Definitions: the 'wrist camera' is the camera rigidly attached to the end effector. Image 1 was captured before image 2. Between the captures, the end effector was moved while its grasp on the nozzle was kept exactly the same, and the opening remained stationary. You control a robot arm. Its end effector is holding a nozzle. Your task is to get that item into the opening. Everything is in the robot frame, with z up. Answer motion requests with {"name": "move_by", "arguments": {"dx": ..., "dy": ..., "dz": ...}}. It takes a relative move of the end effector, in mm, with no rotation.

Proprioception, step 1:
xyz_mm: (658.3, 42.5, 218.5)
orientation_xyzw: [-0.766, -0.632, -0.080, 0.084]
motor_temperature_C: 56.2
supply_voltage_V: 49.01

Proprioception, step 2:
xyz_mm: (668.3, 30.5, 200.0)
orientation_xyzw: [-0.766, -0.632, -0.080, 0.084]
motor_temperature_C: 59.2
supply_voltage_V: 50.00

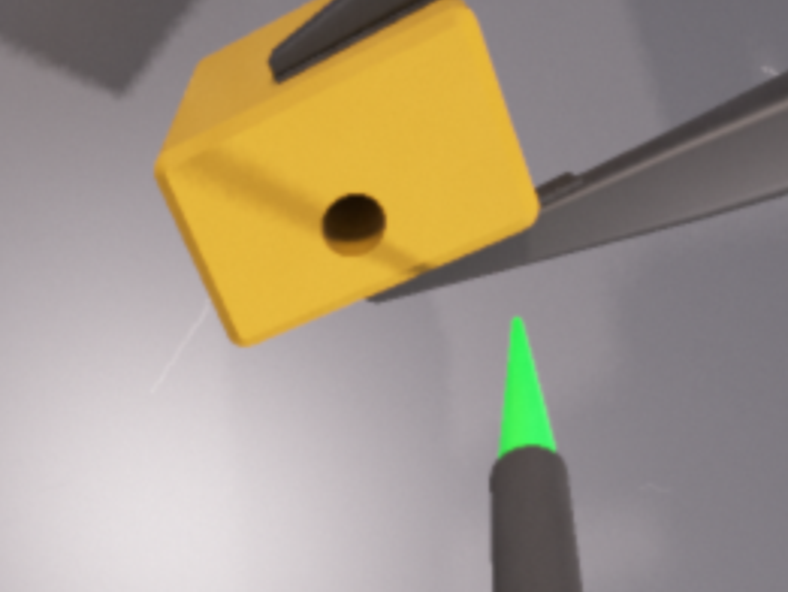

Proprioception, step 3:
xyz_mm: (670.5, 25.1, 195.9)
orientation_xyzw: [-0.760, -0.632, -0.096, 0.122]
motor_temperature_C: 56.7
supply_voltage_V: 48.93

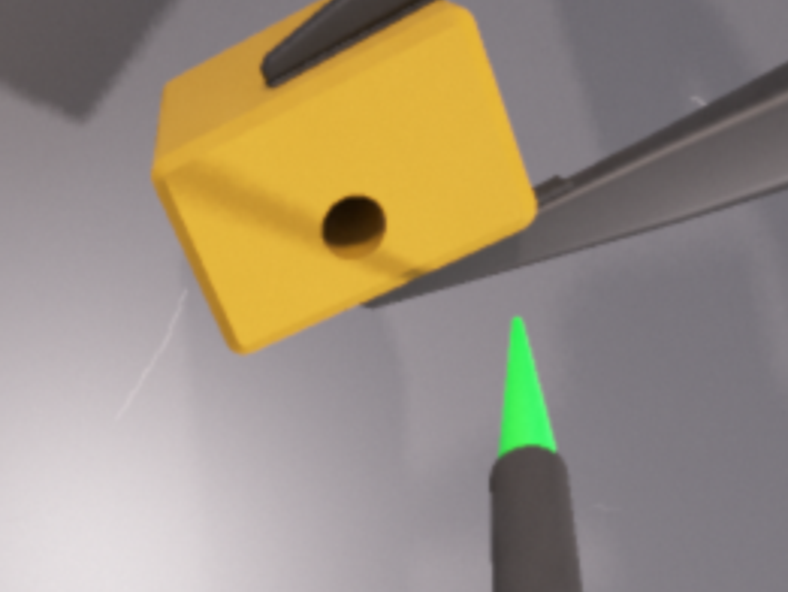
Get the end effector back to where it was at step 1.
{"name": "move_by", "arguments": {"dx": -12.2, "dy": 17.4, "dz": 22.6}}

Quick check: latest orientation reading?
[-0.760, -0.632, -0.096, 0.122]

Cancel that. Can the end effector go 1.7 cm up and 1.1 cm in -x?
{"name": "move_by", "arguments": {"dx": -11.0, "dy": 0.0, "dz": 17.0}}
